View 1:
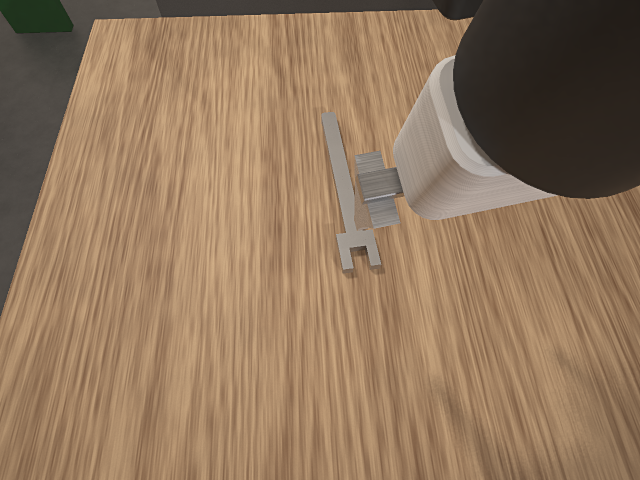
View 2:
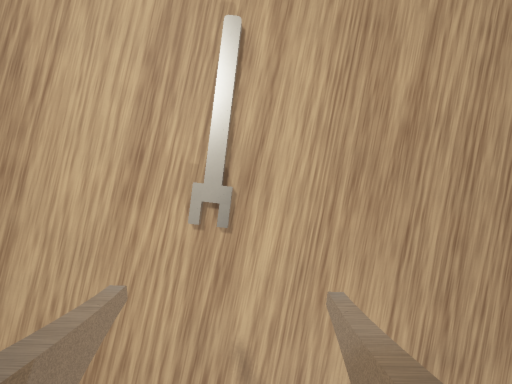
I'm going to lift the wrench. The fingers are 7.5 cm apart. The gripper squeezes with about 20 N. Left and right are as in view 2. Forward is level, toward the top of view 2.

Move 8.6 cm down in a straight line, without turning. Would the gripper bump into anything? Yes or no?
No
